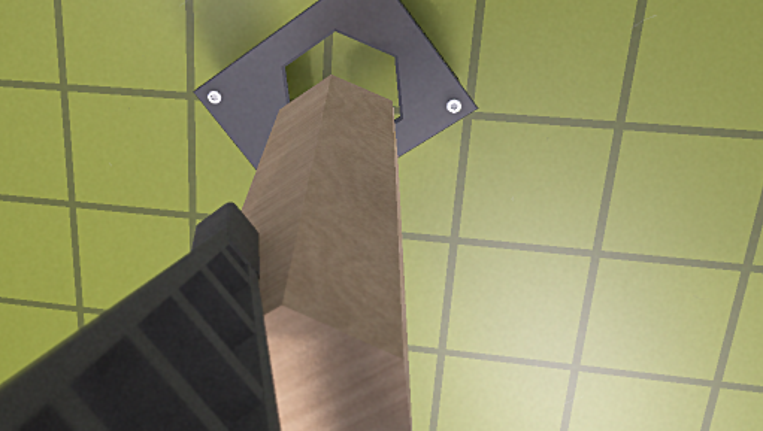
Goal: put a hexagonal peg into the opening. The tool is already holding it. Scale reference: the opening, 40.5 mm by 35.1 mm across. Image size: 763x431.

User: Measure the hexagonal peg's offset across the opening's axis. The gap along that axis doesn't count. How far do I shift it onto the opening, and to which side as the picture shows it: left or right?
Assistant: 0.8 mm to the left
